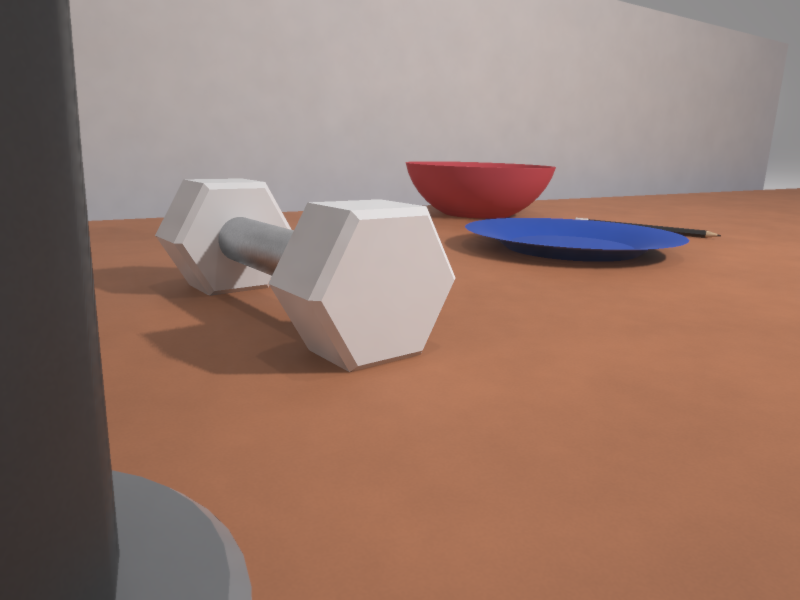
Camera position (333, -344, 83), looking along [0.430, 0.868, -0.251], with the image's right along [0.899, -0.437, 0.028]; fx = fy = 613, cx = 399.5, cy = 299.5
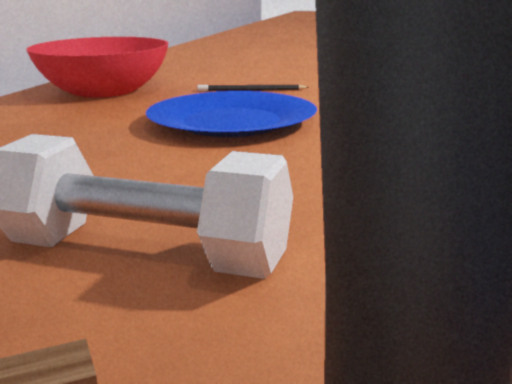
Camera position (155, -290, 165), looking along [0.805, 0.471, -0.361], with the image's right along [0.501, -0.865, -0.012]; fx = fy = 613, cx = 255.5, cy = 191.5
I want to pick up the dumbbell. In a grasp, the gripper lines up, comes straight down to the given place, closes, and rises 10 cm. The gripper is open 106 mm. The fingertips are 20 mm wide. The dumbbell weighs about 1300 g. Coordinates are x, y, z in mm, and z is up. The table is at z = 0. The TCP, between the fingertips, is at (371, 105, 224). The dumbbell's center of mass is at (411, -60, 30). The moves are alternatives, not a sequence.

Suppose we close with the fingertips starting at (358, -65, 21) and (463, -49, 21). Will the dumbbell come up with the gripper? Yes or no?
Yes

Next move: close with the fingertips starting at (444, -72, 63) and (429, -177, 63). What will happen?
The fingers miss it, and close on air.

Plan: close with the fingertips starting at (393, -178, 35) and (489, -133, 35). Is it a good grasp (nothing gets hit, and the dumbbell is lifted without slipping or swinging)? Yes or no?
No

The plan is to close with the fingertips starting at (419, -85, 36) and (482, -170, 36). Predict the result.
A finger hits the dumbbell on the way in.

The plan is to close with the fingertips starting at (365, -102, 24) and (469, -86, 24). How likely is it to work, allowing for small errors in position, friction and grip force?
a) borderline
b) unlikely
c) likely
a

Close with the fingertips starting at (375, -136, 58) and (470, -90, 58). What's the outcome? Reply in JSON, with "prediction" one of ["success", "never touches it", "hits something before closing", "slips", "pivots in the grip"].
{"prediction": "slips"}
